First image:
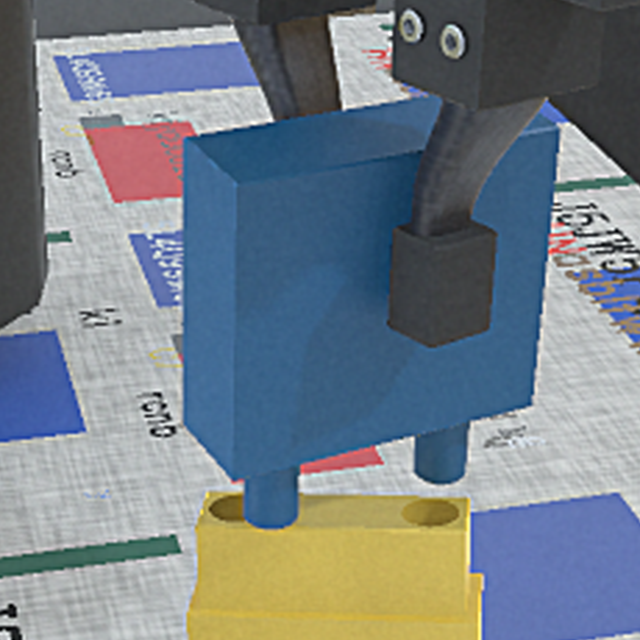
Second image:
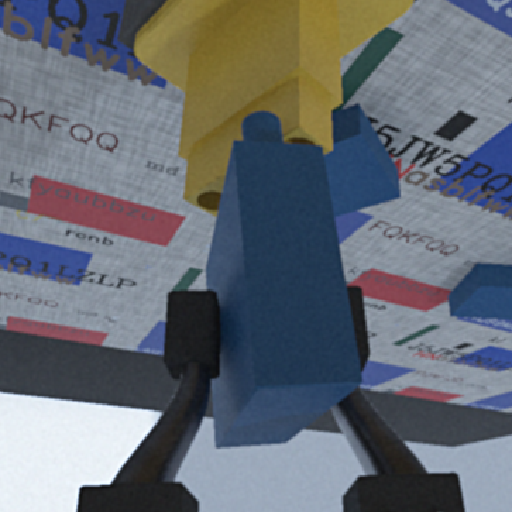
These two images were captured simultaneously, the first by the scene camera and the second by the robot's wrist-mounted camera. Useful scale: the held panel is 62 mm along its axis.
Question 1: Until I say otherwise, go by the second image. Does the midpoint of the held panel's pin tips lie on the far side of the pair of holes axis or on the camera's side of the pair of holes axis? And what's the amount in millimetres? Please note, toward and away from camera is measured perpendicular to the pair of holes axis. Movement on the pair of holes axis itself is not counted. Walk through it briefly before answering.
The second image: tip at (249, 166), pair of holes at (252, 177)
The first image: tip at (356, 494), pair of holes at (334, 510)
Let g be the gap along the axis, d the offset away from the second image's camera, and s the offset to the right in the second image
s ≈ -1.0 mm
In the second image it looks -2.6 mm out along the axis: 0.8 g + 0.61 d = -2.6
In the first image it looks 2.5 mm out along the axis: 0.88 g - 0.27 d - 0.38 s = 2.5
Solving: g = 0.8 mm, d = -5.3 mm
So: Camera's side, 5.3 mm
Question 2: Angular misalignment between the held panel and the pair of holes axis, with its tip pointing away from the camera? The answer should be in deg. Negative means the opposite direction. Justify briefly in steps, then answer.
If it were straight, the held panel would be seen about 52° from end-on
It's seen about 52° from end-on
Its rear end leans 52 - 52 = 0°
So: 0
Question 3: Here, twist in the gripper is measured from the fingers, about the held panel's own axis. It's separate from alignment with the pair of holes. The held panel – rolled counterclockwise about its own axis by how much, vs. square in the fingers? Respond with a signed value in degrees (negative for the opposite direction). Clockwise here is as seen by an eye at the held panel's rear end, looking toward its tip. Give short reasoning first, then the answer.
Across its tip, its midline runs from (232, 165) to (265, 167)
Square in the fingers, that would run from (231, 168) to (266, 165)
So it's rolled about 12° clockwise
So: -12
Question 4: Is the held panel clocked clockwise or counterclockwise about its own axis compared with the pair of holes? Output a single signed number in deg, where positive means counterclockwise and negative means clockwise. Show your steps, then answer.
Across its tip, its midline runs from (232, 165) to (265, 167)
Matched to the pair of holes, that would run from (236, 159) to (261, 173)
So it's rolled about 34° counterclockwise
So: 34
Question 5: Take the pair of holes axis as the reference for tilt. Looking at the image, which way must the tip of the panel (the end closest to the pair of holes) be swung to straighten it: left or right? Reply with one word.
right
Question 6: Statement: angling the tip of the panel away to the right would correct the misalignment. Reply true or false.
true
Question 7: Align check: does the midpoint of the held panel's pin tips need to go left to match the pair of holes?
No
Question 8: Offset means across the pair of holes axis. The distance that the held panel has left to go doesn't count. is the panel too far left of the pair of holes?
yes
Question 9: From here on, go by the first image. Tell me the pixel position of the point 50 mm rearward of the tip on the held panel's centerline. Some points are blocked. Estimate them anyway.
(371, 208)
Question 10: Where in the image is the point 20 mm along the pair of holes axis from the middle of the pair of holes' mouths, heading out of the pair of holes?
(330, 395)
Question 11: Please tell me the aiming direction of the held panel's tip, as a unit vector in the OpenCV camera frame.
[-0.06, 0.83, 0.55]
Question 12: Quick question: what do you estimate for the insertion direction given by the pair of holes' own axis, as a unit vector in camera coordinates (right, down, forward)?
[0.01, 0.88, 0.47]
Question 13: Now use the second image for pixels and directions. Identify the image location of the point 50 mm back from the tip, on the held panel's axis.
(268, 362)
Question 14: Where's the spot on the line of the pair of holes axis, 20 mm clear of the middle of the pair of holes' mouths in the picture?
(250, 245)
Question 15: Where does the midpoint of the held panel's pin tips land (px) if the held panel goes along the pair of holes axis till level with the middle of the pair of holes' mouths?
(249, 164)
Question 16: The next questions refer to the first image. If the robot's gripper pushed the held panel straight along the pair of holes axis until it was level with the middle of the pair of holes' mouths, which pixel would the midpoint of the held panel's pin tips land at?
(356, 498)
